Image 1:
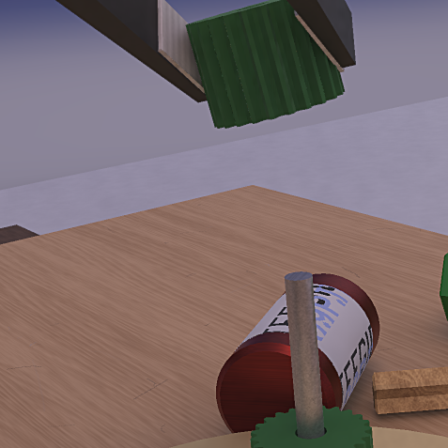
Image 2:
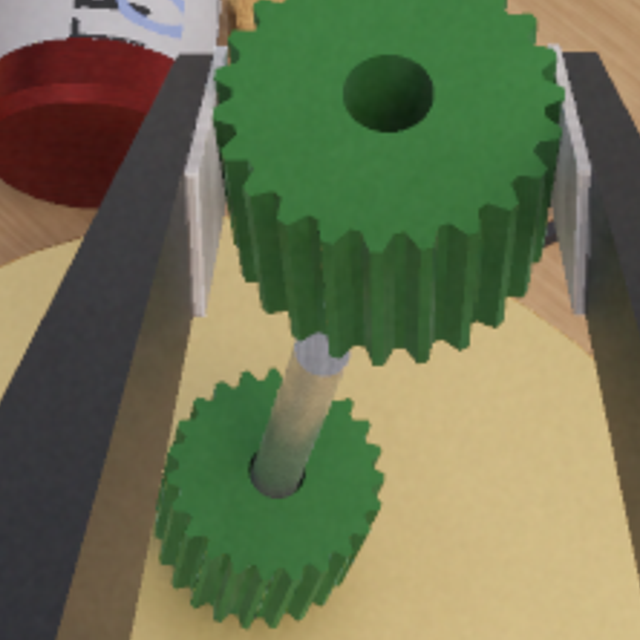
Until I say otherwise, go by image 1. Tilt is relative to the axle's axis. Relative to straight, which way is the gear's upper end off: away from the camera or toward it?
Its upper end is off away from the camera.
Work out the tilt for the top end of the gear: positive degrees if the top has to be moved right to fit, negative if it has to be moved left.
+11°
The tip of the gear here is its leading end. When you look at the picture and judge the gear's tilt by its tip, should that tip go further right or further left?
The tip should go further left.
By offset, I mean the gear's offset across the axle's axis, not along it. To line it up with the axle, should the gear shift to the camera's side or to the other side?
the other side
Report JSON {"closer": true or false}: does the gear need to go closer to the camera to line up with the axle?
{"closer": false}
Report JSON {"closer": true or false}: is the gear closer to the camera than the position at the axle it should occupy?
{"closer": true}
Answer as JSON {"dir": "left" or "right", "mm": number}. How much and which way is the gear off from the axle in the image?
{"dir": "left", "mm": 1}
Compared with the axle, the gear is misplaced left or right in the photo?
Left
